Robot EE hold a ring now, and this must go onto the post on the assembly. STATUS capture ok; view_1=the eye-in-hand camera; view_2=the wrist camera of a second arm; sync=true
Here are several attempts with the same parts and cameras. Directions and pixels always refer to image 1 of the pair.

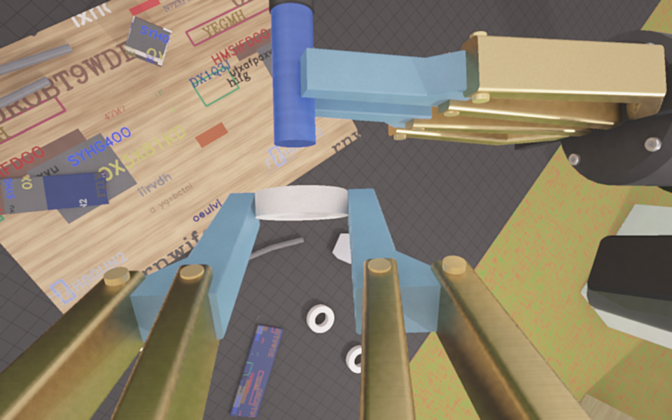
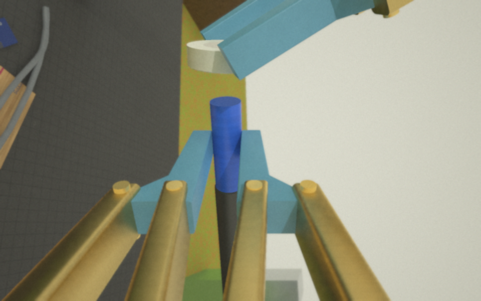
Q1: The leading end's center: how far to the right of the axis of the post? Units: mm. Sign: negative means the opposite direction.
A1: +1.6
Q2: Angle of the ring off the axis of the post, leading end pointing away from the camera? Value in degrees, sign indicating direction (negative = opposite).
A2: +3
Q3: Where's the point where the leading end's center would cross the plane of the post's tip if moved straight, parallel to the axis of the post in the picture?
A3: (300, 143)

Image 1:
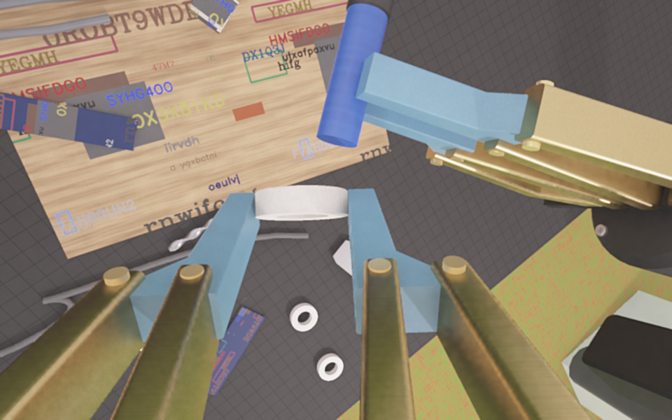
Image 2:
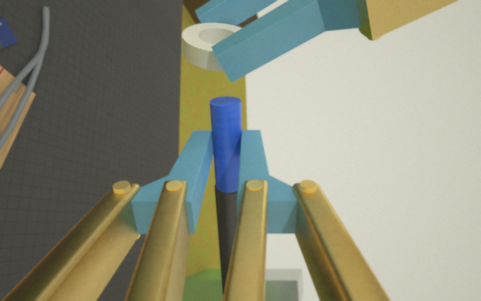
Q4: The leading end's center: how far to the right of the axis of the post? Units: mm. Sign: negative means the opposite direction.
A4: -6.4
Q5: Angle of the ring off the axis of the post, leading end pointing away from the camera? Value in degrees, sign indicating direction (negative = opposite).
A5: +4
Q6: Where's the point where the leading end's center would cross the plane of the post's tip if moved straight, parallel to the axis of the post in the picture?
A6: (315, 136)

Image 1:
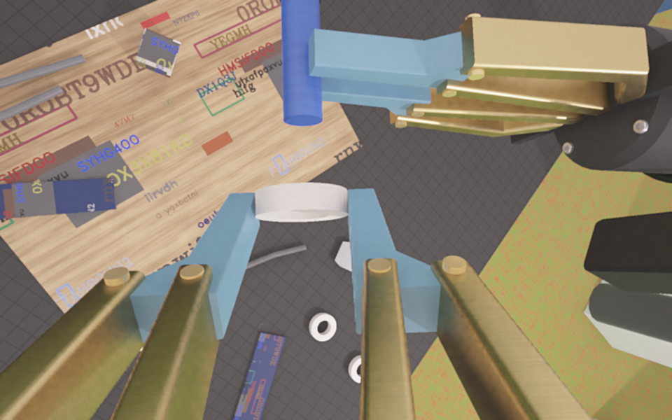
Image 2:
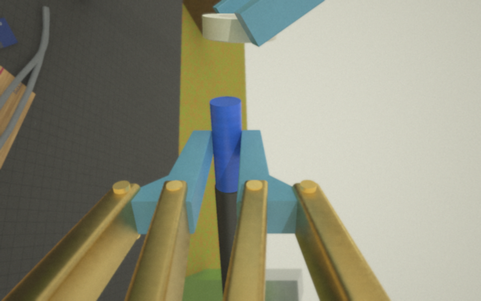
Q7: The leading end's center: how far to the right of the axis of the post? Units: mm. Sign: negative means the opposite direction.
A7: -0.9
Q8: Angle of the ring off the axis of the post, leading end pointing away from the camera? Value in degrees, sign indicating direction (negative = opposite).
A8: +3
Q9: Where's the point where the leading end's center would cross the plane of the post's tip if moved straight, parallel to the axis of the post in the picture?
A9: (299, 114)

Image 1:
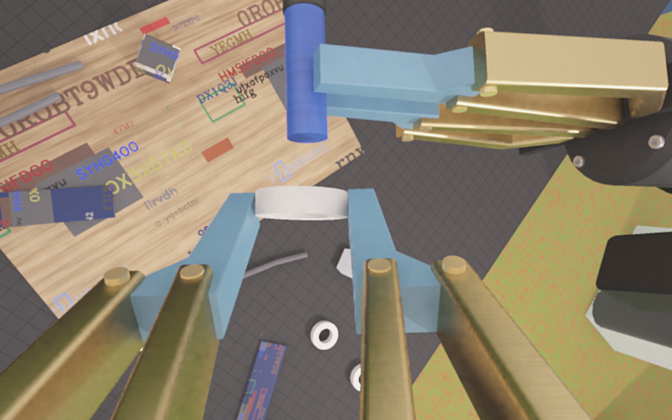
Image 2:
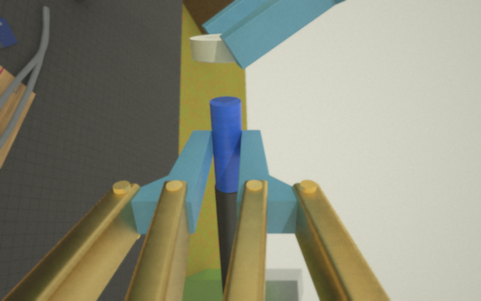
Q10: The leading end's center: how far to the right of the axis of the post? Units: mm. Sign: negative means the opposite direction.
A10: -1.9
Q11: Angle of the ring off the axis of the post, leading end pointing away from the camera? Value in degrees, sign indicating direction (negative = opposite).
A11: -1
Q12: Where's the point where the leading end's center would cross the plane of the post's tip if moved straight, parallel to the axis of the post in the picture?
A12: (301, 136)

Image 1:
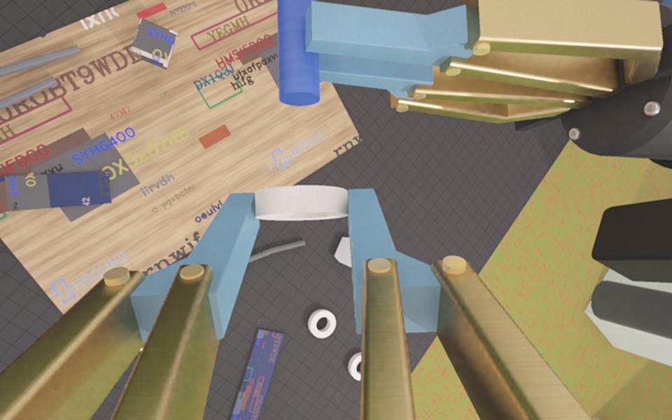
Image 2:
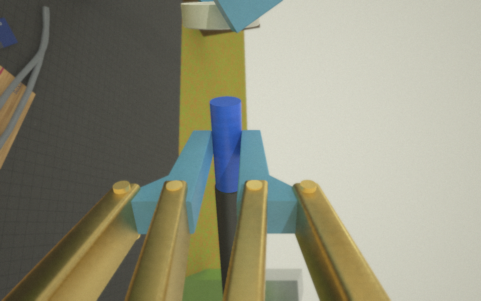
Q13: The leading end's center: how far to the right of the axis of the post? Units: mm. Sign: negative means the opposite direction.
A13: 0.0
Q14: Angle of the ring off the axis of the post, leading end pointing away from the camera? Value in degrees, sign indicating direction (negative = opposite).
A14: 0
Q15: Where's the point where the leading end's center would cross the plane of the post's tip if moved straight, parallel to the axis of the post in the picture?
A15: (299, 99)

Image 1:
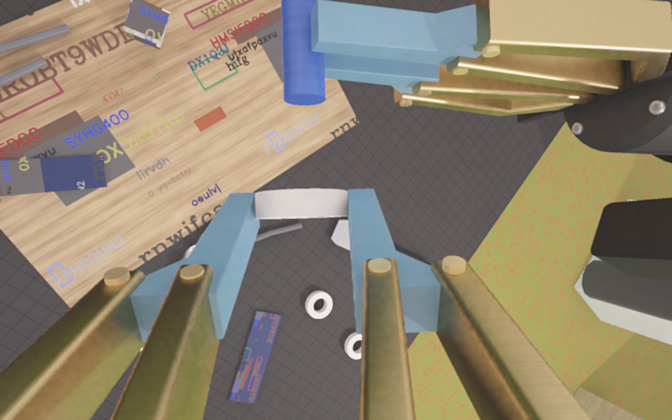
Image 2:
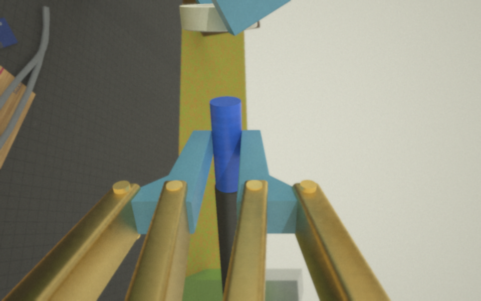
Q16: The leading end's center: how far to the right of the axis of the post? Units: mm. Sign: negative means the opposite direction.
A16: -1.7
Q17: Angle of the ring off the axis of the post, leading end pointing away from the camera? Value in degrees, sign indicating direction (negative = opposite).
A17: 0
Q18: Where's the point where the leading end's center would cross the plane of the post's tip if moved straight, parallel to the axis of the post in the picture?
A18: (299, 100)
